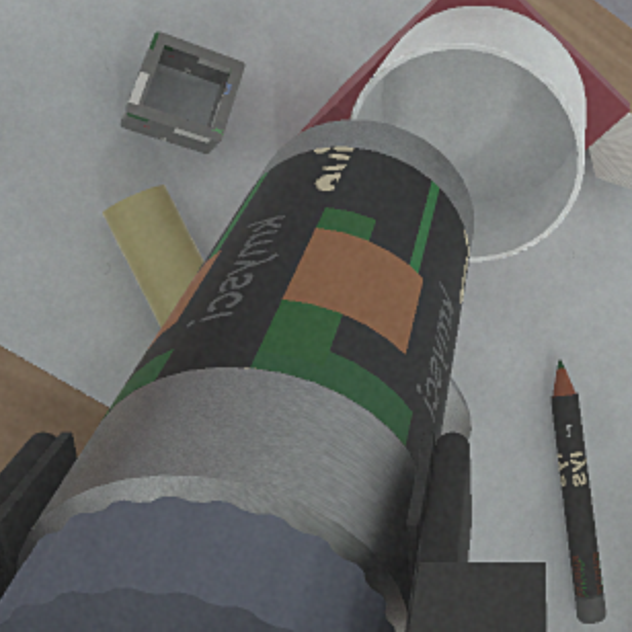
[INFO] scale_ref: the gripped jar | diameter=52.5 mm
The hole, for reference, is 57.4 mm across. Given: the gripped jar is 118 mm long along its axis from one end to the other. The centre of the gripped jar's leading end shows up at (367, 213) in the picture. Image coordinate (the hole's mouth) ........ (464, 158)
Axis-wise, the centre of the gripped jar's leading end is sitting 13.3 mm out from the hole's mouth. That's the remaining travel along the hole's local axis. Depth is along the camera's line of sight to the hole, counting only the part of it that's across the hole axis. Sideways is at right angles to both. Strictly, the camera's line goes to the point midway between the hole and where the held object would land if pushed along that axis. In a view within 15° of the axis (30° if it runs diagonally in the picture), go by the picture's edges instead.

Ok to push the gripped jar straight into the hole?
No. Tilt the gripped jar's tail end 3 degrees left, pivoting on its leading end. Move the gripped jar 16 mm right and 17 mm towards the camera. Then guide it straight in.

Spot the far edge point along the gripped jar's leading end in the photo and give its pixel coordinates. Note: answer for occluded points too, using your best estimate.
(337, 287)

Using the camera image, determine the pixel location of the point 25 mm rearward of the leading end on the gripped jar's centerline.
(344, 273)

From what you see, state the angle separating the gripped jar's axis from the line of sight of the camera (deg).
33 degrees

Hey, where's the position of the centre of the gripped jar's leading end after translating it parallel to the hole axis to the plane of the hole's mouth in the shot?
(380, 189)
